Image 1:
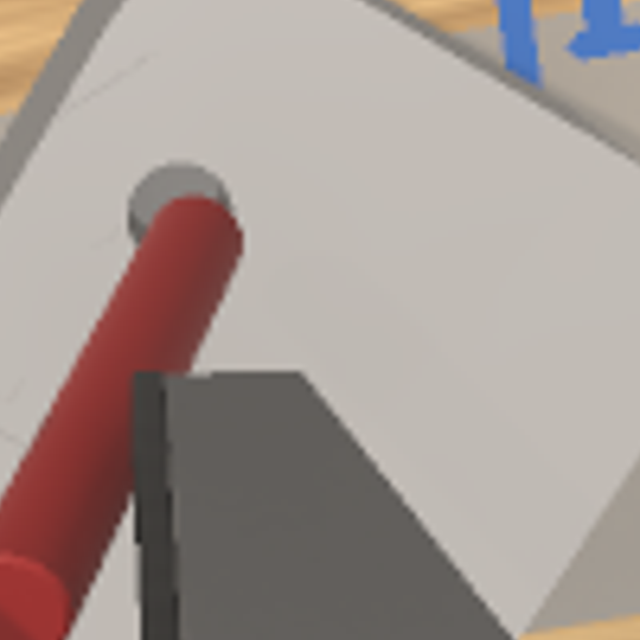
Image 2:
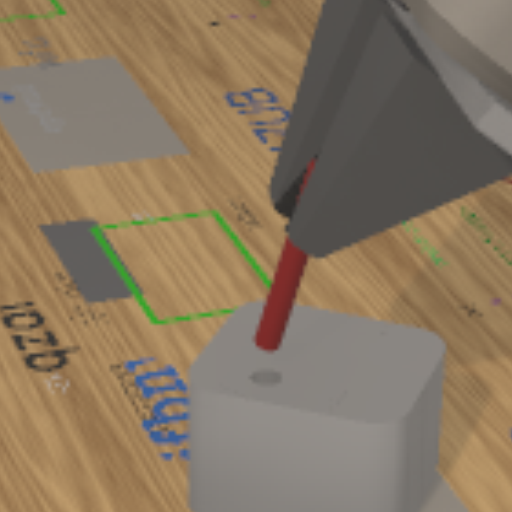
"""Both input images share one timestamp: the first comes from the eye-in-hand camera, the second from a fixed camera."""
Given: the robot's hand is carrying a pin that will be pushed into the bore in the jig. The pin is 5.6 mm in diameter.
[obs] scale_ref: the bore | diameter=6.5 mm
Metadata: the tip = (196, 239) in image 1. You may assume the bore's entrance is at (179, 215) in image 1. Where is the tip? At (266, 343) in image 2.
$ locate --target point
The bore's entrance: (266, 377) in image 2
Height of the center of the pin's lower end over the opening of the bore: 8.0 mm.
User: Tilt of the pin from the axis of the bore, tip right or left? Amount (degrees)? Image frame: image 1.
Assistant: Right, 12.8°
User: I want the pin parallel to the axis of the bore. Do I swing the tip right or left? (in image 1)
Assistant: Left
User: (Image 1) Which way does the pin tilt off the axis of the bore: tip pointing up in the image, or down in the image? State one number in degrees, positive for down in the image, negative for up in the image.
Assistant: -10.4
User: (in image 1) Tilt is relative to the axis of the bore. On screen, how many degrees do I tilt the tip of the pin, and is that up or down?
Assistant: 10.4°, down
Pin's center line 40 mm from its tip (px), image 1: (44, 543)
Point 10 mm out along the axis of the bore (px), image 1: (188, 245)
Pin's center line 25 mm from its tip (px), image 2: (295, 252)
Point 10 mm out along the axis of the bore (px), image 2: (267, 336)
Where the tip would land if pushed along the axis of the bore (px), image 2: (266, 376)
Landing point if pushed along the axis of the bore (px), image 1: (189, 215)
